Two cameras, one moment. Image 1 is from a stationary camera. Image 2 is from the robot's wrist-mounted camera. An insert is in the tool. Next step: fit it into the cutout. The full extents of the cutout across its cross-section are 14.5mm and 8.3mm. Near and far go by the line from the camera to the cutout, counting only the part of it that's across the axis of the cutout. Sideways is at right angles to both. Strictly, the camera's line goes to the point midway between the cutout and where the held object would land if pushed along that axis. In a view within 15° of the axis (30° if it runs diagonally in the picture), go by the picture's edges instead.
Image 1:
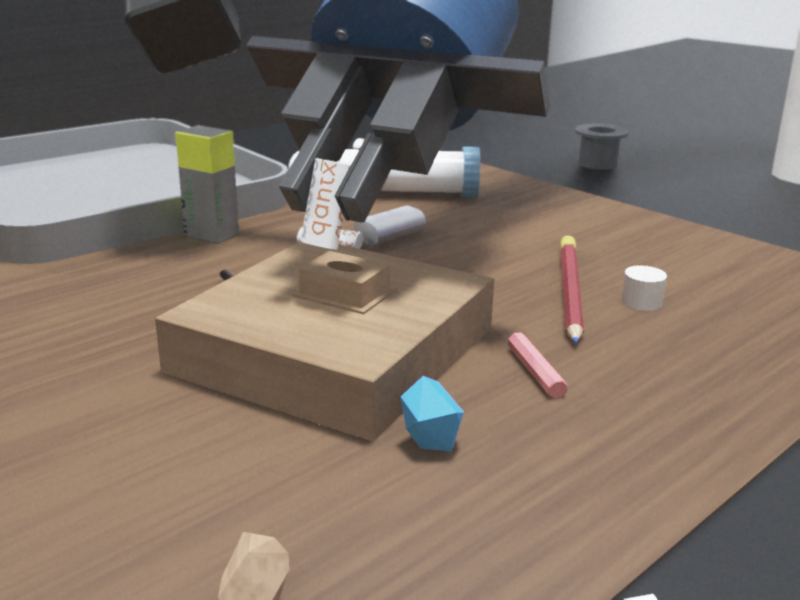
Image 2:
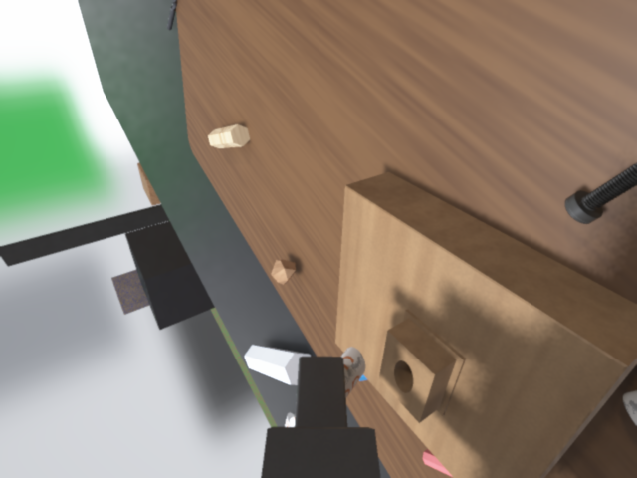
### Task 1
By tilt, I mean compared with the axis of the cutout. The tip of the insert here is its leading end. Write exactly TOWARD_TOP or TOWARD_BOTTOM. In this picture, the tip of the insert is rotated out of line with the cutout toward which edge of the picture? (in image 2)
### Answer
TOWARD_TOP
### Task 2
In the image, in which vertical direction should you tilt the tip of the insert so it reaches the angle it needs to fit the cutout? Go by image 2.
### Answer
Down
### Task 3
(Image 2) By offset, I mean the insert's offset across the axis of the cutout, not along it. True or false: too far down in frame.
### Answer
False
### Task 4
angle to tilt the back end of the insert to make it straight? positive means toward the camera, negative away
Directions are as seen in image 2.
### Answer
-8°
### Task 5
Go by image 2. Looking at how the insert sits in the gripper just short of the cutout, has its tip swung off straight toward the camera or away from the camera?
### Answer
Its tip has swung 8° away from the camera.
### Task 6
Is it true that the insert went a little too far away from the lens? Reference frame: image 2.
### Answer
Yes
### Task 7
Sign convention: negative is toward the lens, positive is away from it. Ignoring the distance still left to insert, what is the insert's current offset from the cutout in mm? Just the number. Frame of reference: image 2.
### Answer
2
